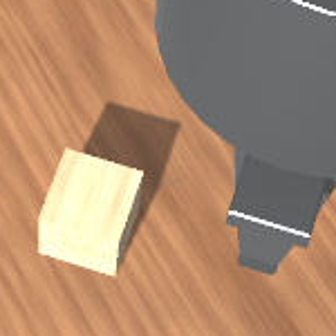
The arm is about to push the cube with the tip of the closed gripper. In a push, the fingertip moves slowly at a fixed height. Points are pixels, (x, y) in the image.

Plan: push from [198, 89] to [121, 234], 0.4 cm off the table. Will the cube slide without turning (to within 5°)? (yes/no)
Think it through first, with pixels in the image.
In the image, it goes mostly down.
The center of mass is at [90, 212]. Projected to the push's height, it's at [89, 224].
The push's line passes right of the center of mass.
Pushing down, right of the center of mass, turns it clockwise.
Answer: no
